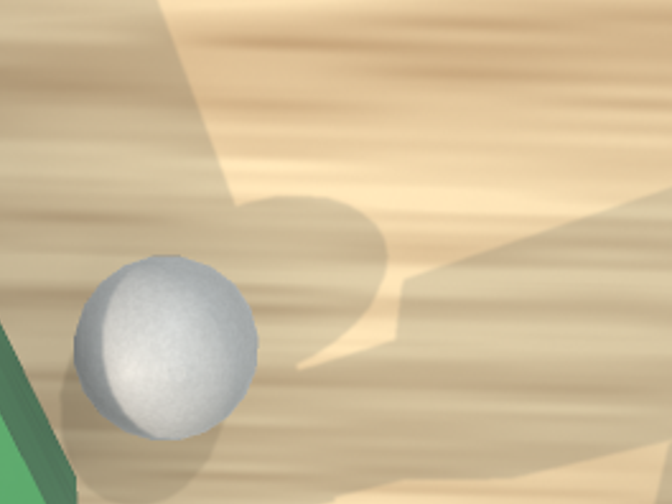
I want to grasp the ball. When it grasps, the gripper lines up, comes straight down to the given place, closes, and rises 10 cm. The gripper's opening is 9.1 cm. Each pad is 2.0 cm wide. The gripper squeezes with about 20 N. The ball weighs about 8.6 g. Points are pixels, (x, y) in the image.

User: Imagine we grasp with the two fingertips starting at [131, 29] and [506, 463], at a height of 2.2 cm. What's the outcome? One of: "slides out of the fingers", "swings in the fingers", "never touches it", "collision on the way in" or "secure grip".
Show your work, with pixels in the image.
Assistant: Way in: clear.
Between the pads: nothing. They close 0.5 cm to the side of it.
Answer: never touches it
